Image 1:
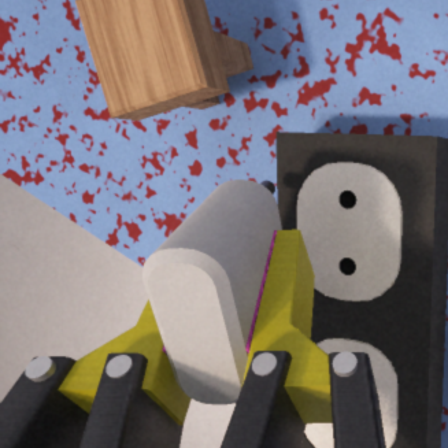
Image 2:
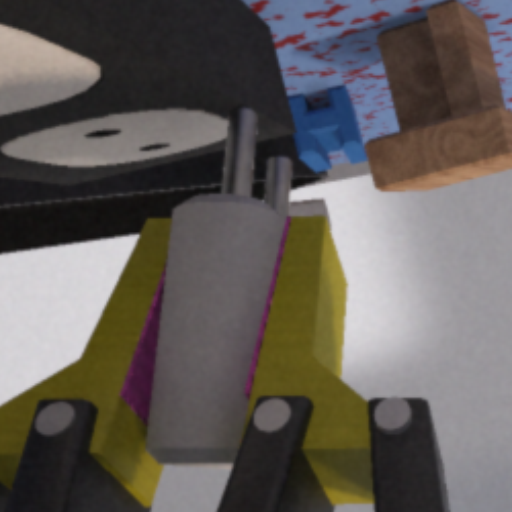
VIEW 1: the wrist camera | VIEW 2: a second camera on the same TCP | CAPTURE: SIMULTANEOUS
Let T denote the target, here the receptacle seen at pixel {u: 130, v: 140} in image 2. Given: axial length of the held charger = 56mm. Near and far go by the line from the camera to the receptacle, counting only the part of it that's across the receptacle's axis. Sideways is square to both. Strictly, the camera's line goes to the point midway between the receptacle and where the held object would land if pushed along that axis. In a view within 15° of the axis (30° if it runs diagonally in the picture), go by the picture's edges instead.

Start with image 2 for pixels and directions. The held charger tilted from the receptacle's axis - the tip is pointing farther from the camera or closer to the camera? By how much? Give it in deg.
14 degrees farther
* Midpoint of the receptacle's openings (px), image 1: (347, 233)
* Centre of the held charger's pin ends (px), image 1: (273, 218)
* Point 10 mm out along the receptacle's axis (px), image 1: (333, 238)
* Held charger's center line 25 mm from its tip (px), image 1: (246, 261)
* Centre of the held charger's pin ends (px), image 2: (263, 137)
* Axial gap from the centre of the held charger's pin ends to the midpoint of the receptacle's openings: 0.4 cm
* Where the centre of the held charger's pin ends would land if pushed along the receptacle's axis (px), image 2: (257, 115)
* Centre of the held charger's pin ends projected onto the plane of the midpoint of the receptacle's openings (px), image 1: (280, 217)
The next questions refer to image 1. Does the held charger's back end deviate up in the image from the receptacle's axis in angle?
No
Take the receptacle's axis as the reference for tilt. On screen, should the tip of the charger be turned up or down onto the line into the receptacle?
down
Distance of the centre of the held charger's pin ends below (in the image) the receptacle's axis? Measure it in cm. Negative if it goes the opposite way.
-0.9
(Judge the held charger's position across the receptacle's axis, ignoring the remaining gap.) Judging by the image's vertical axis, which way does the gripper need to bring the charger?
Down
